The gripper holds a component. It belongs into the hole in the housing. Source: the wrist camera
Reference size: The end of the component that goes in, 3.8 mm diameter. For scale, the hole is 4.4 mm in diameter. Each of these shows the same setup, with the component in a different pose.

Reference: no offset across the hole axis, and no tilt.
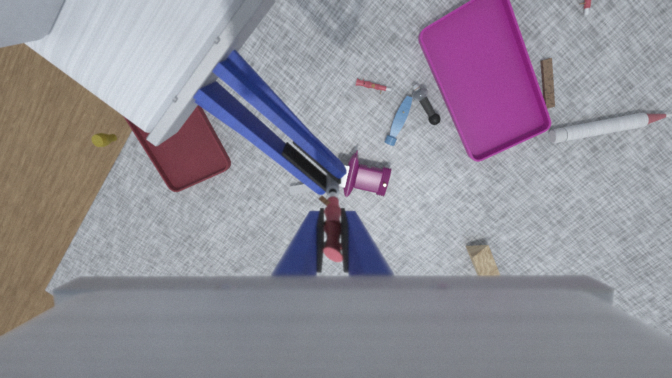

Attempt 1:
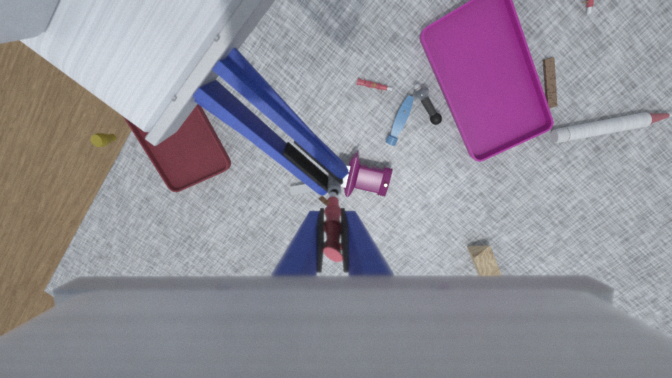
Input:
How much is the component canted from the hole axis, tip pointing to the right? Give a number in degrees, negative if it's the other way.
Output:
0
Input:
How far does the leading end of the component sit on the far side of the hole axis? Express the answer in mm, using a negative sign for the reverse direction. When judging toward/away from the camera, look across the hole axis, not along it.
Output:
+1
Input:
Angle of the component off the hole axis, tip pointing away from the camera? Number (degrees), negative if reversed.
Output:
0
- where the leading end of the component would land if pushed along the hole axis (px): [332, 194]

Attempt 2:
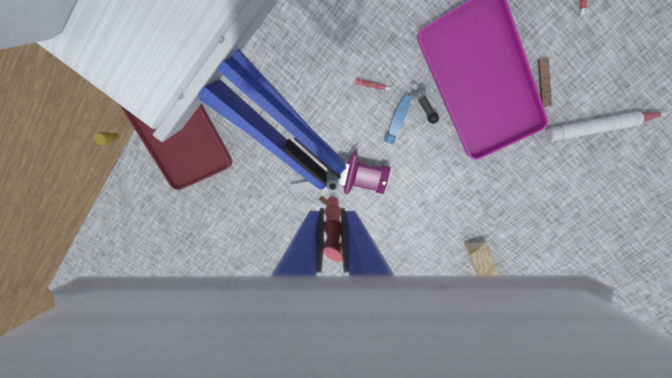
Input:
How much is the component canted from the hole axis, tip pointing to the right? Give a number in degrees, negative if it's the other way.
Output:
0
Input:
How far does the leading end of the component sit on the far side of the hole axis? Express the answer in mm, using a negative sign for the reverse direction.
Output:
0
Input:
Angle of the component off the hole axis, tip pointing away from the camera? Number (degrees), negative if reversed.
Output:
0
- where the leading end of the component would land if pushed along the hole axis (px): [332, 186]

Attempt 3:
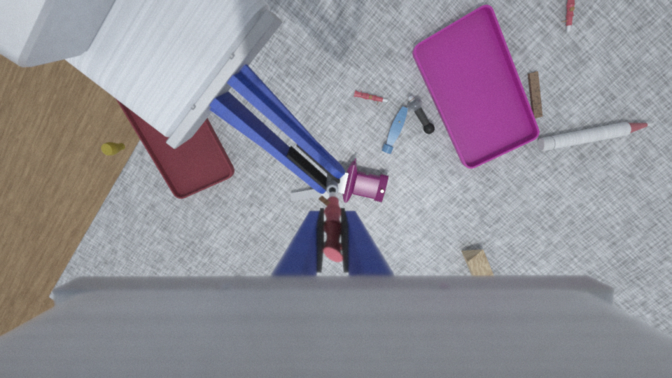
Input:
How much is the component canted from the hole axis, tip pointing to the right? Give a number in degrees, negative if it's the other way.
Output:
0
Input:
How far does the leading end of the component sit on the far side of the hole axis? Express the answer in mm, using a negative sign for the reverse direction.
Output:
-7
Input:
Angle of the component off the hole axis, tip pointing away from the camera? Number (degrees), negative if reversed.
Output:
-2
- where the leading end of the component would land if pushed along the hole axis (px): [332, 180]

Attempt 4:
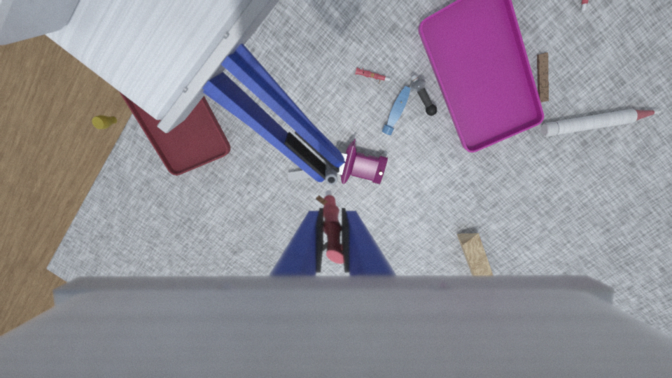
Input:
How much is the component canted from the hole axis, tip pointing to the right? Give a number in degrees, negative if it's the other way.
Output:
-4
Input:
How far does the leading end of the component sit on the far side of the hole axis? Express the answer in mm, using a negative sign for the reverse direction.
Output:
-1
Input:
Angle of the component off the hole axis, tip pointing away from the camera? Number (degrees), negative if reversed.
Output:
0
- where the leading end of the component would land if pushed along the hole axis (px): [328, 177]

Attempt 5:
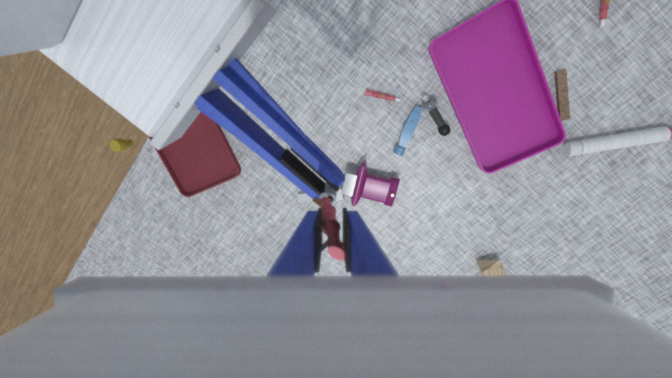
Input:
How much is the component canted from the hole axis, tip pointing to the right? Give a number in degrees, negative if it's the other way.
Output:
-11
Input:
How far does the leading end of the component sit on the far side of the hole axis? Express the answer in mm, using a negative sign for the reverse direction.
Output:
-2
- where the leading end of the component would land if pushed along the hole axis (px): [324, 194]

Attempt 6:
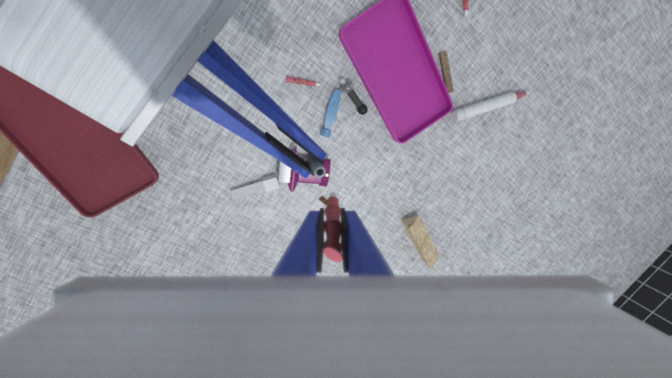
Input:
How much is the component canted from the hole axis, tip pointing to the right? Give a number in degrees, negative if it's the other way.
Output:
+18
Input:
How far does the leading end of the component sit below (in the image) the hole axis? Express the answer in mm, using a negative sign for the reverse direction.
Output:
+4
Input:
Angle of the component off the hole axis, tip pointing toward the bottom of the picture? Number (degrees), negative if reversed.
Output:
0
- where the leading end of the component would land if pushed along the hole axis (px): [322, 178]

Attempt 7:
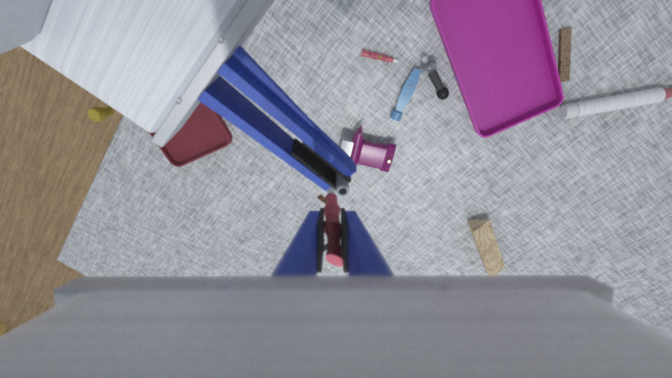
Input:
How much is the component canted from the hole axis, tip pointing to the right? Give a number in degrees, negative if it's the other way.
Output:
-2
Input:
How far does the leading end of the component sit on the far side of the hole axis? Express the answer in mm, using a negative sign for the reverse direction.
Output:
-3
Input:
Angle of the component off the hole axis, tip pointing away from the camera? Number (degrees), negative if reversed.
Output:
0
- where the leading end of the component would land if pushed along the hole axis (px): [330, 187]
